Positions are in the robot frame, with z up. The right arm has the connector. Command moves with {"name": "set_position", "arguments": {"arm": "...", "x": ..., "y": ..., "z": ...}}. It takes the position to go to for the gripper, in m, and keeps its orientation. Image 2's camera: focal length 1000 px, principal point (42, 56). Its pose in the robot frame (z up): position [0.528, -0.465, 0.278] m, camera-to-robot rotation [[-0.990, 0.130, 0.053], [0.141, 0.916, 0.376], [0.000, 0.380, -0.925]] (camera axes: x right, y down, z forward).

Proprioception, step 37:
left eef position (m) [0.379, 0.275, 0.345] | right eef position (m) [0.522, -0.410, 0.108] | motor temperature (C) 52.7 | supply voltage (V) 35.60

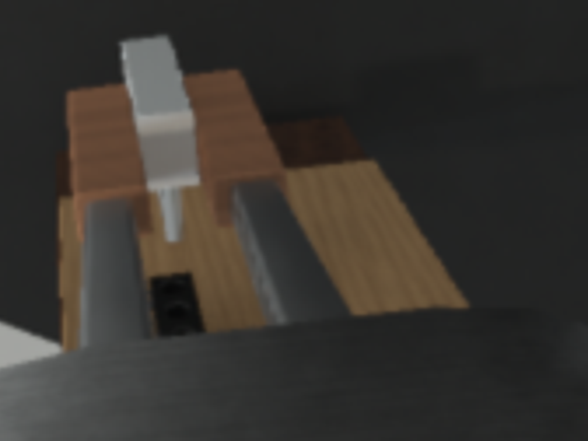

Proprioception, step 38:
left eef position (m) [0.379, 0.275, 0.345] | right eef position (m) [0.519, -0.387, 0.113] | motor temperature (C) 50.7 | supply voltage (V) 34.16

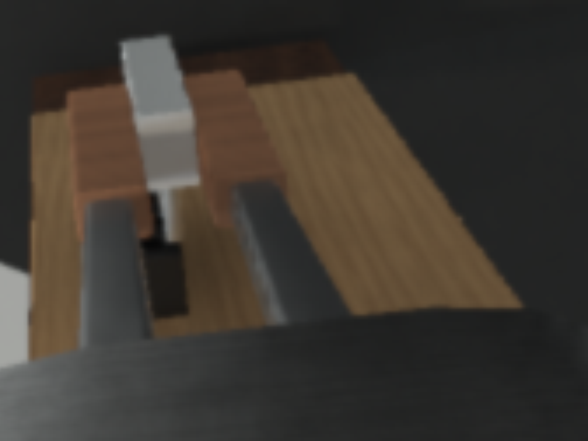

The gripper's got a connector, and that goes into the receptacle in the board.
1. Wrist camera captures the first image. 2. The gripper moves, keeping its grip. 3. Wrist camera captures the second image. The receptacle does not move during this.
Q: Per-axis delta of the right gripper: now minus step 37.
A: [-0.003, 0.023, 0.005]
